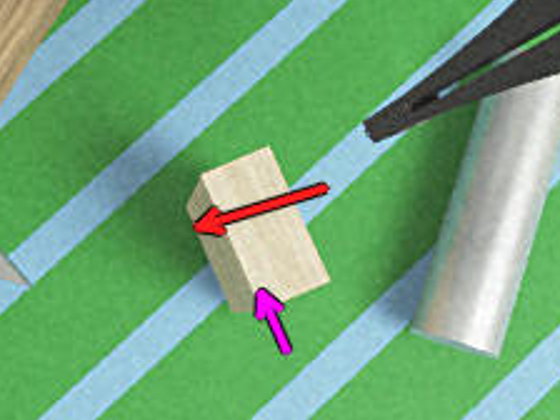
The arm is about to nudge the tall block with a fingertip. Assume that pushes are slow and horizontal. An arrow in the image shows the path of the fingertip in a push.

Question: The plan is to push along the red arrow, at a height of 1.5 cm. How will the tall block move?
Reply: It slides, and turns counterclockwise by about 55° (seen from above).
